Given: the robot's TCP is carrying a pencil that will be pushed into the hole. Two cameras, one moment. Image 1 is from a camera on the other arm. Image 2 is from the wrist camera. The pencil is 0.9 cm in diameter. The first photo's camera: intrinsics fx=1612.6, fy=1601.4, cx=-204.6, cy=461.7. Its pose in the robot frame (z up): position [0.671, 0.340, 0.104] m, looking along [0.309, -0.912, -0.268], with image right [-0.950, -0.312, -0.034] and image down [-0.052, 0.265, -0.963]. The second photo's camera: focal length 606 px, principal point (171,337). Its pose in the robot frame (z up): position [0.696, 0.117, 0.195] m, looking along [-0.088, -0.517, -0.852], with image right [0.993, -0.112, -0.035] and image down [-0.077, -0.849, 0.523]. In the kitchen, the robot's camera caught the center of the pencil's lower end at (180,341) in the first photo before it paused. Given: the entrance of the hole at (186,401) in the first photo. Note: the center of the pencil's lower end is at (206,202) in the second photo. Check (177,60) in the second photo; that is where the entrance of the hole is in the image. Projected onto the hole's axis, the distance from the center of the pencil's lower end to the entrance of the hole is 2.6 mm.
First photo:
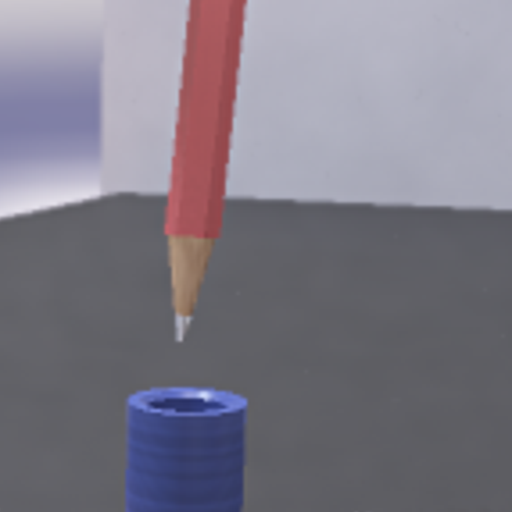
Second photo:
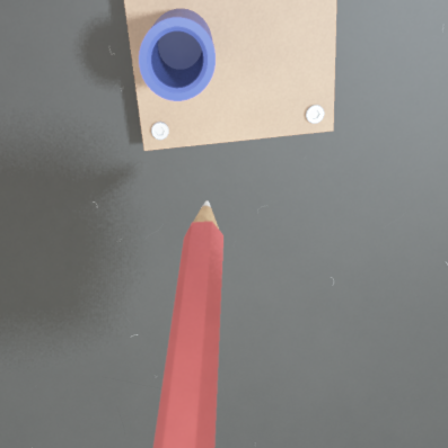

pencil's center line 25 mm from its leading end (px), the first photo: (196,191)
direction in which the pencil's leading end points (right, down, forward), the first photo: [-0.07, 0.98, 0.18]
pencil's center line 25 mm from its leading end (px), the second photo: (202,253)
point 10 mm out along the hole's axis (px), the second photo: (175,66)
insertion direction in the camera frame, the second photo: [0.03, -0.52, 0.85]
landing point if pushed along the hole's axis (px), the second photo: (206,199)
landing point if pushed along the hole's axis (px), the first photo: (180,355)

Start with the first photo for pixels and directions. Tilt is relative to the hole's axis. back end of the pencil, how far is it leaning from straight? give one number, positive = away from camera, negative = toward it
+6°

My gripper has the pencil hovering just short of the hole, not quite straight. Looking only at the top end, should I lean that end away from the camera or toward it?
Toward the camera.

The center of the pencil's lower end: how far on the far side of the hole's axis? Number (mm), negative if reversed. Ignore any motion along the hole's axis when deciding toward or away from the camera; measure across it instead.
32.9

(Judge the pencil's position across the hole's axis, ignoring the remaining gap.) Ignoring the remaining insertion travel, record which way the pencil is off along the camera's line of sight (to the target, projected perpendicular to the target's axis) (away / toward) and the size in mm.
Away, 32.9 mm

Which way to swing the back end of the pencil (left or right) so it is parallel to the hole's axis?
left

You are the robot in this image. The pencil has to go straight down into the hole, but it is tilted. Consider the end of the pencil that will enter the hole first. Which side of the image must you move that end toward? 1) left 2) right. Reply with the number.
2

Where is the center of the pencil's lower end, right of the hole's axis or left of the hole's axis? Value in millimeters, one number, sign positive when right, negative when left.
-1.3

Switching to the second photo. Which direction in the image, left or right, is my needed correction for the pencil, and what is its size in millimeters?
Left, 7.6 mm

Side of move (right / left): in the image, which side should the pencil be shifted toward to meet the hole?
Left
